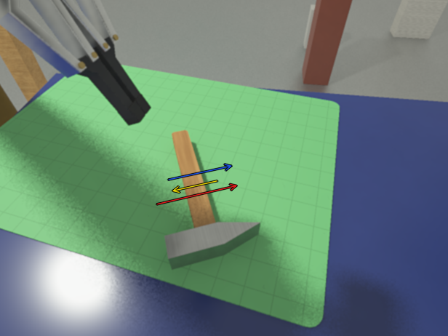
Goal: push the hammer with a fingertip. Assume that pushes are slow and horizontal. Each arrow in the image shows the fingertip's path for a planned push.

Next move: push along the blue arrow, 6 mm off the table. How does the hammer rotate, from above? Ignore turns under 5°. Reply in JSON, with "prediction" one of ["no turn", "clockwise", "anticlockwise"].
{"prediction": "clockwise"}
